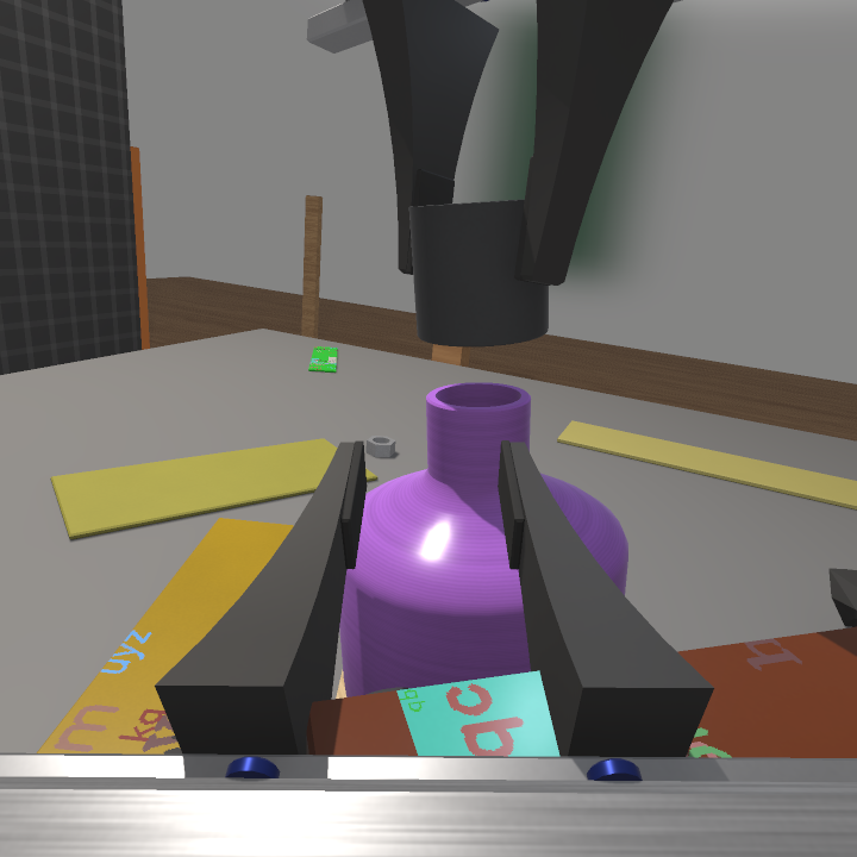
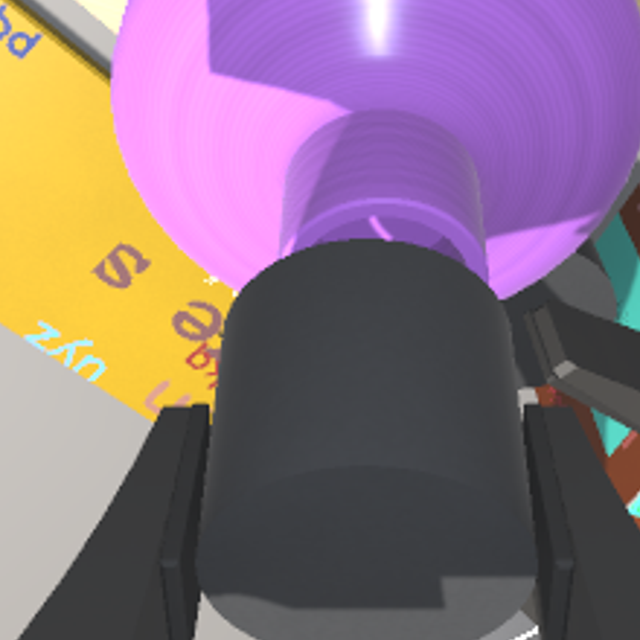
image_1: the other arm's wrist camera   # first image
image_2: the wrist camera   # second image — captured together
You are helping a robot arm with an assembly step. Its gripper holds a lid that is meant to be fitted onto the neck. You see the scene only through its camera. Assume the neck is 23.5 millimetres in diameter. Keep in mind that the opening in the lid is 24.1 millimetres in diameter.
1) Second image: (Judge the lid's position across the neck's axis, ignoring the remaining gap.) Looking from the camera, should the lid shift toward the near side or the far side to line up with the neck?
Far side
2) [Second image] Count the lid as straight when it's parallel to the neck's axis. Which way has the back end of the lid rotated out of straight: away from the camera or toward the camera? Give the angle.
Away from the camera, 3°
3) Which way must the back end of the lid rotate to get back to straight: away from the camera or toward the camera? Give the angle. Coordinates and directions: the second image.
Toward the camera, 3°
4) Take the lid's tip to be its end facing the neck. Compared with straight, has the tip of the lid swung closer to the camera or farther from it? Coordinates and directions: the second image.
closer
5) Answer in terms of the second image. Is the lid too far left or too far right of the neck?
left
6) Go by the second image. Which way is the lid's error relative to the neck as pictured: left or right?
Left
